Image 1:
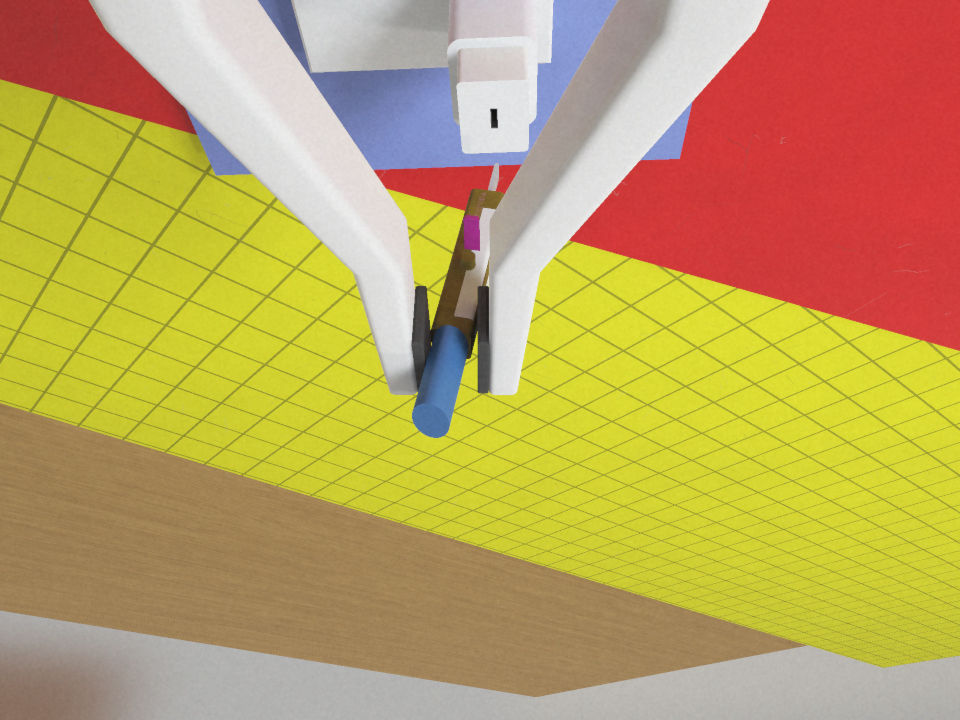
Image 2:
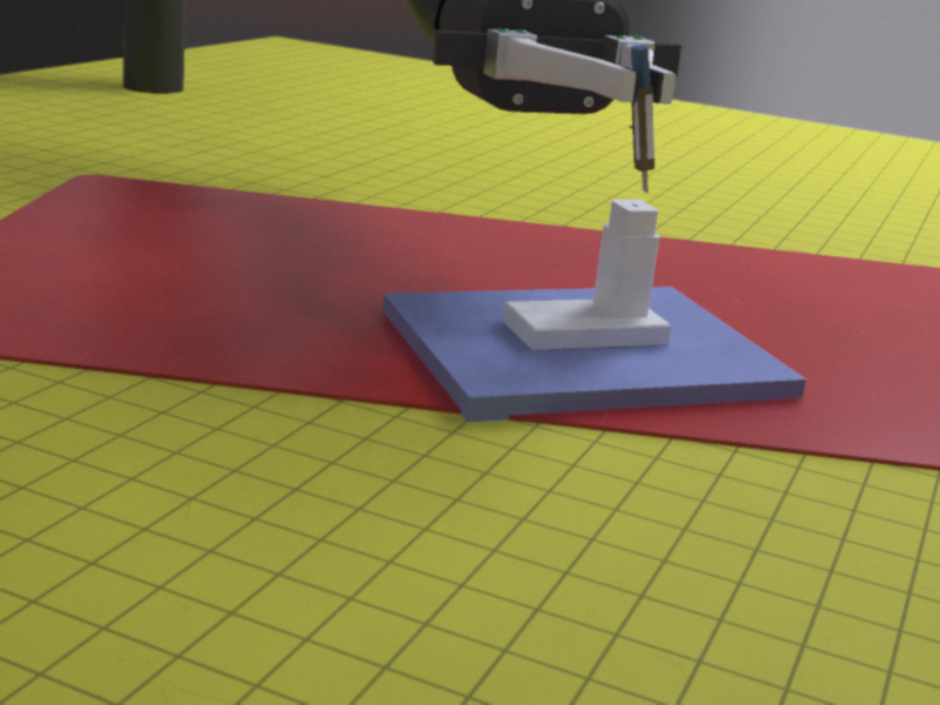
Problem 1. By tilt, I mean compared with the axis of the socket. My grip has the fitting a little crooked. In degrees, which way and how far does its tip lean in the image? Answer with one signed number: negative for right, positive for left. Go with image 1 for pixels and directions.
-11°
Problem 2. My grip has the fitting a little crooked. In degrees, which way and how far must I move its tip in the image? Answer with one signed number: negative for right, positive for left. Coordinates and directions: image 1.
11°
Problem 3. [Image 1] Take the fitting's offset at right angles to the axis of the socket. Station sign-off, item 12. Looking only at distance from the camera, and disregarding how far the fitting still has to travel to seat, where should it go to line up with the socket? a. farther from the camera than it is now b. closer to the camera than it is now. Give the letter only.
b
